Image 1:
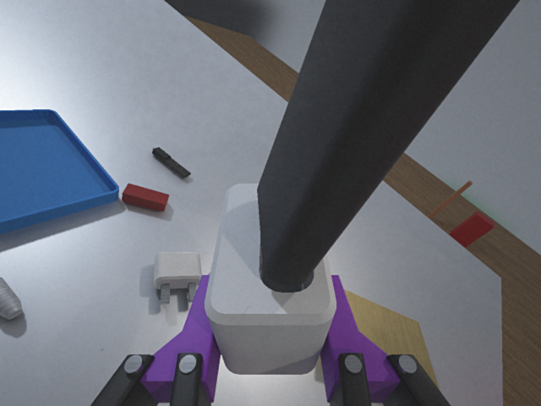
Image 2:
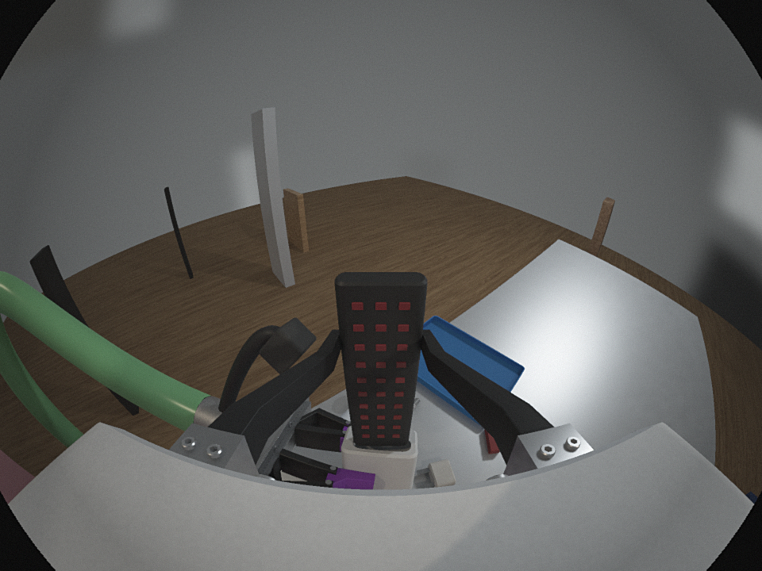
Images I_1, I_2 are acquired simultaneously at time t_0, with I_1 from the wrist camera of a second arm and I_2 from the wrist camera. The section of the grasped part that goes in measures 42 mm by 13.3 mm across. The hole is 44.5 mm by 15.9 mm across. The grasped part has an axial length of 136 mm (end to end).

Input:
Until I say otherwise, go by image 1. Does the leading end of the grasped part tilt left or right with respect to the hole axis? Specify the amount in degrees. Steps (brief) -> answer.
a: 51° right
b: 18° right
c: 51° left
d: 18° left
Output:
Leading end at (278, 228)
50 mm back along its center line: (358, 69)
If it were straight, that would be at (283, 55)
The difference has a component of 76.9 px right
At about 5.08 px/mm, that's 76.9 / 5.08 = 15.1 mm
Its back end leans asin(15.1 / 50) = 18° that way, so its leading end points left
=> d

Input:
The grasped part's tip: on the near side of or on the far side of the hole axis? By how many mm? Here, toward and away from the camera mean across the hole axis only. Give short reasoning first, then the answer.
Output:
Image 1: leading end at (278, 228), hole at (284, 230)
Image 2: leading end at (380, 439), hole at (381, 443)
Let g be the gap along the axis, d the offset away from image 1's camera, and s the offset to the right in image 1
s ≈ -2.1 mm
In image 1 it looks 0.6 mm out along the axis: 0.67 g + 0.75 d + 0.01 s = 0.6
In image 2 it looks -0.8 mm across the axis (right is positive): 0.99 d - 0.12 s = -0.8
Solving: g = 2.1 mm, d = -1.1 mm
=> 1.1 mm to the near side

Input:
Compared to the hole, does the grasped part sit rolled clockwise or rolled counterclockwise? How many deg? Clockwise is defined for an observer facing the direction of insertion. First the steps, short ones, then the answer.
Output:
Across its leading end, its midline runs from (262, 226) to (293, 230)
Matched to the hole, that would run from (262, 224) to (293, 231)
So it's rolled about 5° counterclockwise
=> 5° counterclockwise

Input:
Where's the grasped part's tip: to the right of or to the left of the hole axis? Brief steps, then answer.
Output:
Leading end at (278, 228), hole at (284, 230)
Gap along the axis ≈ 2.2 mm
Pushed straight in, it lands at (277, 232)
Its miss has a component of 6.4 px left
Scale that way ≈ 3.02 px/mm
Offset = 6.4 / 3.02 = 2.1 mm
=> left
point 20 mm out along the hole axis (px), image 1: (287, 183)
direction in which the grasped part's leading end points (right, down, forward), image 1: [-0.30, 0.70, 0.64]
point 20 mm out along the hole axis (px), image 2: (382, 424)
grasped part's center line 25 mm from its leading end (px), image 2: (380, 422)
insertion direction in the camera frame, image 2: [-0.03, 0.99, 0.16]
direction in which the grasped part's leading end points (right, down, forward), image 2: [0.00, 0.89, 0.45]
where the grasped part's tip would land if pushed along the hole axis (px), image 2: (380, 441)

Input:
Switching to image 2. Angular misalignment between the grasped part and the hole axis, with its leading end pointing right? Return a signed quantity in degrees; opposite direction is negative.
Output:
1
